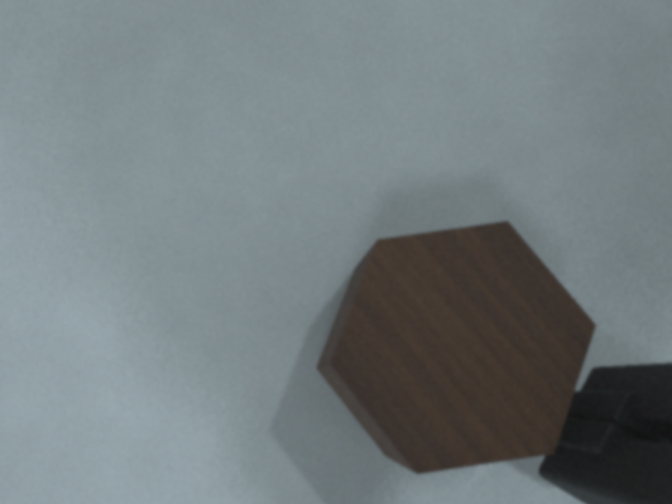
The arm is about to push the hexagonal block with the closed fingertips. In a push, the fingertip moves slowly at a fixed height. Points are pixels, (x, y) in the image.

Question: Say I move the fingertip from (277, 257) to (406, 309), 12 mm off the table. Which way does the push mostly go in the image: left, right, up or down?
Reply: right

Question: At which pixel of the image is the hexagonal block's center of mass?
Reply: (441, 348)

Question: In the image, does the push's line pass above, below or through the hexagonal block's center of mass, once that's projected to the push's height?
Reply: Above it

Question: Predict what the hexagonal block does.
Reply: It slides, and turns clockwise by about 15° (seen from above).
